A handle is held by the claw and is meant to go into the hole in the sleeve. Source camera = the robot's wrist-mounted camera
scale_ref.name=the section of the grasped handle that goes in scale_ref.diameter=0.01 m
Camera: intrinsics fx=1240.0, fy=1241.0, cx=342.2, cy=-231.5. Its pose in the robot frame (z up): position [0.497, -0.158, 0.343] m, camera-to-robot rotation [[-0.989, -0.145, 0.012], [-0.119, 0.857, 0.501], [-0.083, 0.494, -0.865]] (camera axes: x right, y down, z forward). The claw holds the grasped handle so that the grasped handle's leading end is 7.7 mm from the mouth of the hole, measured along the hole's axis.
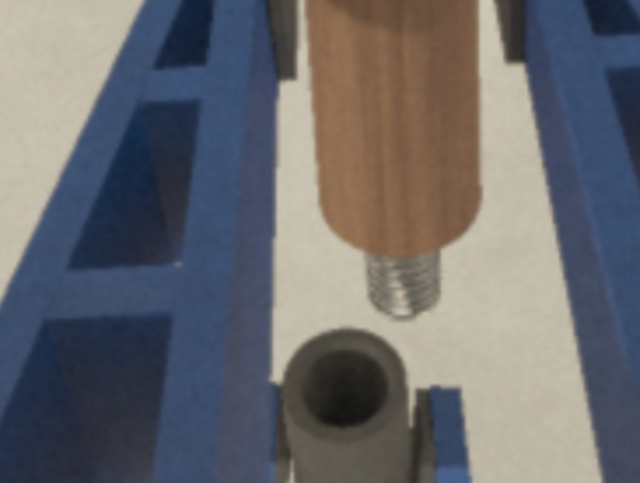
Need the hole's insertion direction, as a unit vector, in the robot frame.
[-0.19, 0.98, 0.02]

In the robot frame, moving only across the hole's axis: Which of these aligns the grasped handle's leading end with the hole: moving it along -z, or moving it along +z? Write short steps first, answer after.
Move right ≈ -8.7 mm, along [-0.97, -0.19, -0.14]
Move farther from the camera ≈ -6.5 mm, along [0.13, 0.05, -0.99]
z: -8.7 × -0.14 + -6.5 × -0.99 = 7.7 mm
Final answer: +z

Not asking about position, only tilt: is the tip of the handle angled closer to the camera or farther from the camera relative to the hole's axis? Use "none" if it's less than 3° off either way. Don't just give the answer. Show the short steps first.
If it were straight, the handle would be seen about 39° from end-on
It's seen about 41° from end-on
Its back end leans 41 - 39 = 2° farther from the camera, so its tip points closer to the camera
Final answer: none

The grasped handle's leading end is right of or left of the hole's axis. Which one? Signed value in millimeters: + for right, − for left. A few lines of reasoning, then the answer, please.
Tip at (404, 293), hole at (344, 382)
Gap along the axis ≈ 7.7 mm
Pushed straight in, it lands at (406, 332)
Its miss has a component of 66.4 px right
Scale that way ≈ 7.64 px/mm
Offset = 66.4 / 7.64 = 8.7 mm
Final answer: 8.7

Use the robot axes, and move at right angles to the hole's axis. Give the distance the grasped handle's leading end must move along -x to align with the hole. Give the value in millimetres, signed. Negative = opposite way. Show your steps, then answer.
Move right ≈ -8.7 mm, along [-0.97, -0.19, -0.14]
Move farther from the camera ≈ -6.5 mm, along [0.13, 0.05, -0.99]
x: -8.7 × -0.97 + -6.5 × 0.13 = 7.6 mm
Final answer: -7.6

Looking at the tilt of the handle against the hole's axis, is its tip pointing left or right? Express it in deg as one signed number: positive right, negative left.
-1

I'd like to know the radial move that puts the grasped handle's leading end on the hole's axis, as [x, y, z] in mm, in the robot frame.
[7.6, 1.3, 7.7]

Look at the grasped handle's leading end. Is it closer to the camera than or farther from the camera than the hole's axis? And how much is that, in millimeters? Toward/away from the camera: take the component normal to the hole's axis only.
Farther, 6.5 mm

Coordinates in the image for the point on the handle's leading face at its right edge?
(440, 290)

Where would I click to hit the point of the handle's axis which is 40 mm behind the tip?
(393, 46)

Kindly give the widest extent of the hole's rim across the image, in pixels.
87 px

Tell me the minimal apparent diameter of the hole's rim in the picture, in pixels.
78 px

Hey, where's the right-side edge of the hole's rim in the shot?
(387, 378)

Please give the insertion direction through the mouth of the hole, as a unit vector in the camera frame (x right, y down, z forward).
[0.07, 0.88, 0.47]

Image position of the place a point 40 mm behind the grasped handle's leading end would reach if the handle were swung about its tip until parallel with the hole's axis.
(388, 56)

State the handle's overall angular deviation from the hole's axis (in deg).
3°
